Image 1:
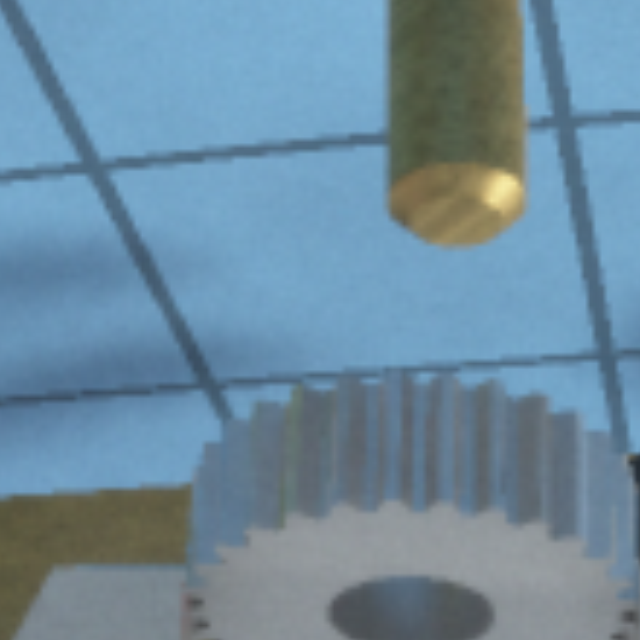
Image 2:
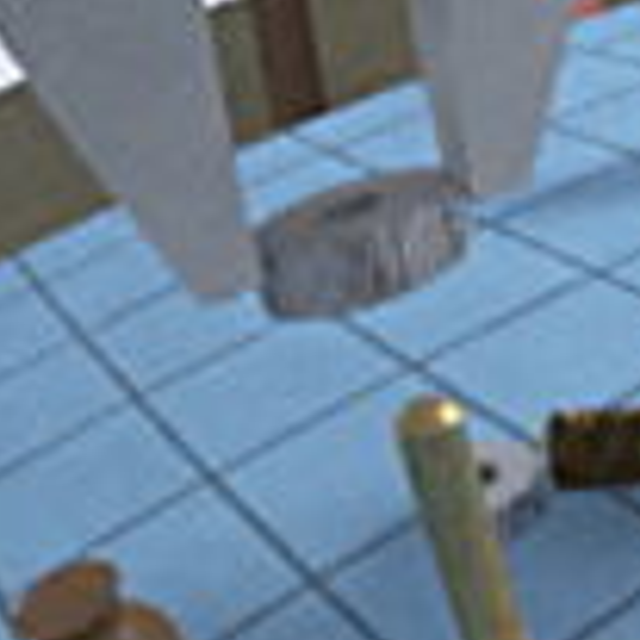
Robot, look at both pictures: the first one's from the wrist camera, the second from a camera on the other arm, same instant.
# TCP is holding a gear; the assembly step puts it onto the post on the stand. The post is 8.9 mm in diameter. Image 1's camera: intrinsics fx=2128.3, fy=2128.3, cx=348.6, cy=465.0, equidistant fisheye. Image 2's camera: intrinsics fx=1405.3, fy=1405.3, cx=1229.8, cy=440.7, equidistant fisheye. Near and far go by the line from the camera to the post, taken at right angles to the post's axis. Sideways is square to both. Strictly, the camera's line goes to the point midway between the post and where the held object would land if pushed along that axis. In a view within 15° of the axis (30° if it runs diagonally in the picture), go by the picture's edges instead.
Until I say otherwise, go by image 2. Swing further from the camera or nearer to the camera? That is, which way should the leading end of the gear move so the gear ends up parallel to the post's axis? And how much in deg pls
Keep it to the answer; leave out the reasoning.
5° further
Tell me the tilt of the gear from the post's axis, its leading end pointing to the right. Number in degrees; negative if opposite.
2
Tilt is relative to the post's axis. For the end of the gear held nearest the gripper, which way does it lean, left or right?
left
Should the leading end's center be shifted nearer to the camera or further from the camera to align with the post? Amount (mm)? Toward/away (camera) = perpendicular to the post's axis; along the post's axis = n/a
0 mm
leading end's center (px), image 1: (414,493)
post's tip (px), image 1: (456,222)
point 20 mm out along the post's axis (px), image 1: (458,514)
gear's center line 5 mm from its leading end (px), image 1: (412,568)
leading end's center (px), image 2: (366,273)
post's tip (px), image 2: (423,406)
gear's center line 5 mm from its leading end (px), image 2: (355,232)
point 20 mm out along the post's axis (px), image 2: (384,255)
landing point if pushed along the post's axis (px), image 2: (404,414)
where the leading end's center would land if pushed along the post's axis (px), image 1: (415,221)
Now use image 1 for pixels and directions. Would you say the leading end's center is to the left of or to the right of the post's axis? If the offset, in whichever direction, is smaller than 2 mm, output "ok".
left
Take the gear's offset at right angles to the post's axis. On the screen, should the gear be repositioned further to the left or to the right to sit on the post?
It should be repositioned further to the right.
